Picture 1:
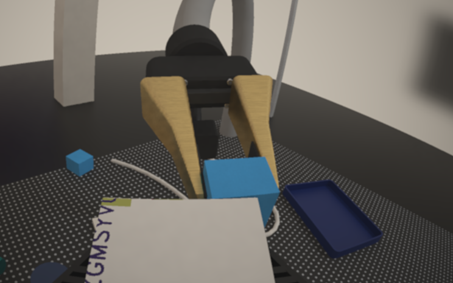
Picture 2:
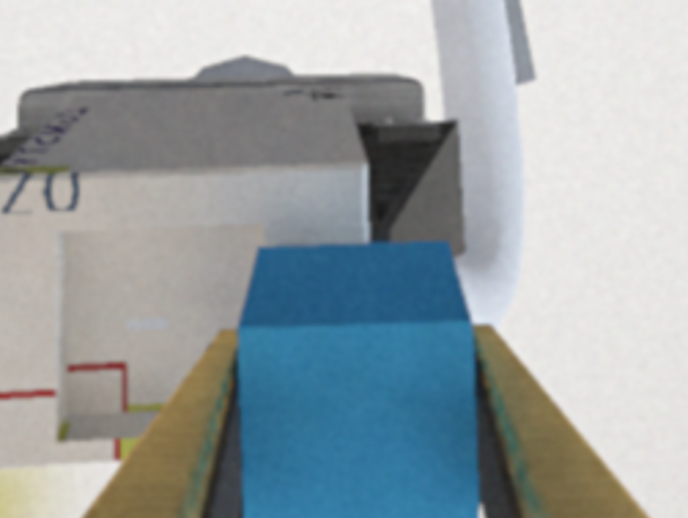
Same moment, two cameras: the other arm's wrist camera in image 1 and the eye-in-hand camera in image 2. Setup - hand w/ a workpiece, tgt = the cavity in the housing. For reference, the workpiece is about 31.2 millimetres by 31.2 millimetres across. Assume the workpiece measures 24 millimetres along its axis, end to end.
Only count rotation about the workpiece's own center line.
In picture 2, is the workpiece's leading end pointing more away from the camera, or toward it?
Away
